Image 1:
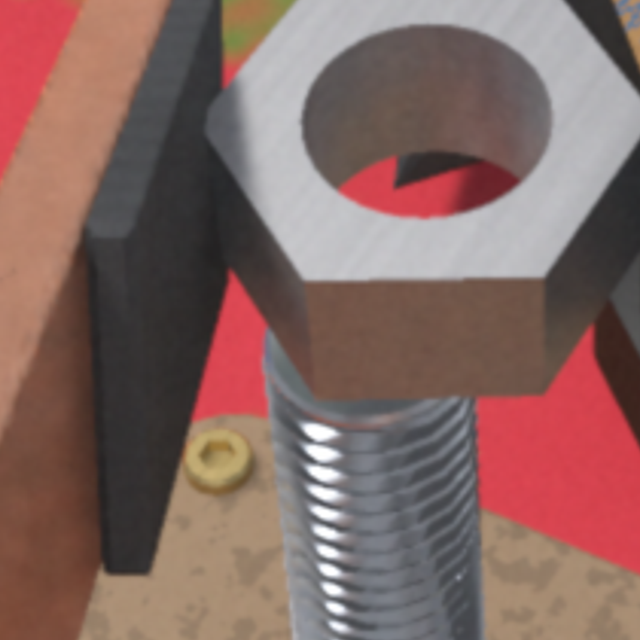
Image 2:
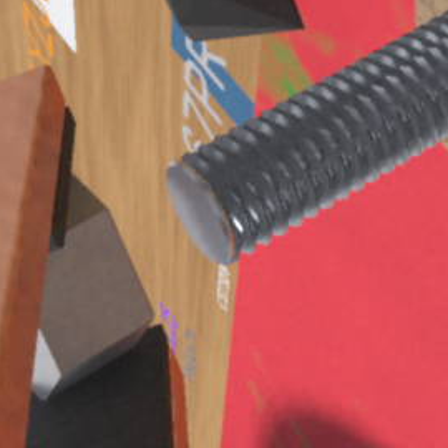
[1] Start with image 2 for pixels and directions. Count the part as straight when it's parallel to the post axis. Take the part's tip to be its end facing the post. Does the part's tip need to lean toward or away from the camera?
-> It needs to lean toward the camera.
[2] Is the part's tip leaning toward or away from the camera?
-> It's leaning away from the camera.
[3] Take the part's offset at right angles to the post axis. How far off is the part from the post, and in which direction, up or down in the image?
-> 2.4 mm up
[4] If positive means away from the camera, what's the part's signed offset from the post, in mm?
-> -4.8 mm
